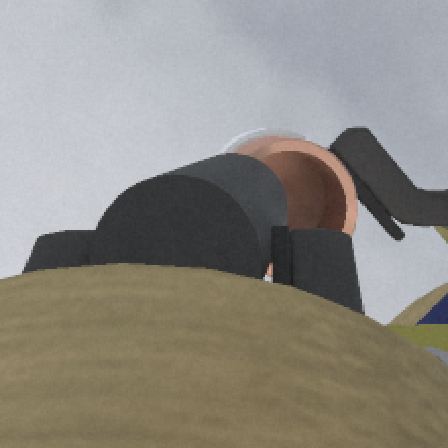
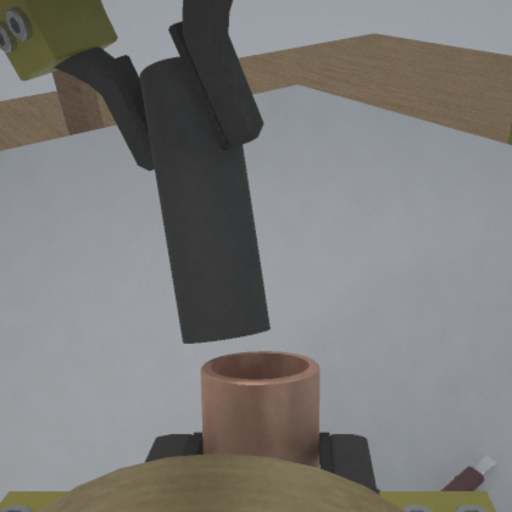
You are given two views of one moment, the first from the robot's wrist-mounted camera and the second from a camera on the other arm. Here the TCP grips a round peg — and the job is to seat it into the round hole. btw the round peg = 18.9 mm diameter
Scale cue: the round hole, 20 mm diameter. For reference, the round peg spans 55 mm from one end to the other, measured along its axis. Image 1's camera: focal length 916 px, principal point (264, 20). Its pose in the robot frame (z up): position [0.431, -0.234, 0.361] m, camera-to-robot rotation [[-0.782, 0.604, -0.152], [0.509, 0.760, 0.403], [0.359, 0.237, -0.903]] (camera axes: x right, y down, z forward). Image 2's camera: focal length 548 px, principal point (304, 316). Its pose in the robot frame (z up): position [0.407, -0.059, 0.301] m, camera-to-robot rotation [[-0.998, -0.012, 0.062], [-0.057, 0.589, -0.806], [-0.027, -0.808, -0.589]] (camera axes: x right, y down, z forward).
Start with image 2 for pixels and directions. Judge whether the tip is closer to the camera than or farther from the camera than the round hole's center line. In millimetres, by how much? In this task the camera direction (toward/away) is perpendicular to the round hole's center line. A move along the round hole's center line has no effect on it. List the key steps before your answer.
Tip at (227, 335), round hole at (260, 365)
Gap along the axis ≈ 4.6 mm
Pushed straight in, it lands at (227, 356)
Its miss has a component of 9.9 px farther from the camera
Scale that way ≈ 1.23 px/mm
Offset = 9.9 / 1.23 = 8.0 mm
So: farther, 8.0 mm

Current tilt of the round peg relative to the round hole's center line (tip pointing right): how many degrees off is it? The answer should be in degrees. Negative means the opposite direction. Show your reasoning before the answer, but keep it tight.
Tip at (227, 335)
50 mm back along its center line: (190, 99)
If it were straight, that would be at (220, 89)
The difference has a component of 32.5 px left
At about 4.98 px/mm, that's 32.5 / 4.98 = 6.5 mm
Its rear end leans asin(6.5 / 50) = 7° that way, so its tip points right
So: +7

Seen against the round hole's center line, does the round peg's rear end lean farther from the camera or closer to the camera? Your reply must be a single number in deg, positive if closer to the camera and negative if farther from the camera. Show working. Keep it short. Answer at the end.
If it were straight, the round peg would be seen about 78° from end-on
It's seen about 85° from end-on
Its rear end leans 85 - 78 = 7° farther from the camera, so its tip points closer to the camera
So: -7

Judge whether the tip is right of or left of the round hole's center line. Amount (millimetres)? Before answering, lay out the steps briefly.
Tip at (227, 335), round hole at (260, 365)
Gap along the axis ≈ 4.6 mm
Pushed straight in, it lands at (227, 356)
Its miss has a component of 32.6 px left
Scale that way ≈ 4.79 px/mm
Offset = 32.6 / 4.79 = 6.8 mm
So: left, 6.8 mm
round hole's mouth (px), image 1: (290, 208)
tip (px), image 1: (231, 209)
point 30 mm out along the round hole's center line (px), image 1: (318, 226)
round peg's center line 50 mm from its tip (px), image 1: (182, 256)
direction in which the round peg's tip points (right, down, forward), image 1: [0.08, 0.10, 0.99]
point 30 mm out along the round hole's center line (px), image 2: (258, 215)
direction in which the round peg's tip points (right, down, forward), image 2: [0.14, 0.99, 0.07]
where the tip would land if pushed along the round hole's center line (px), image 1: (229, 207)
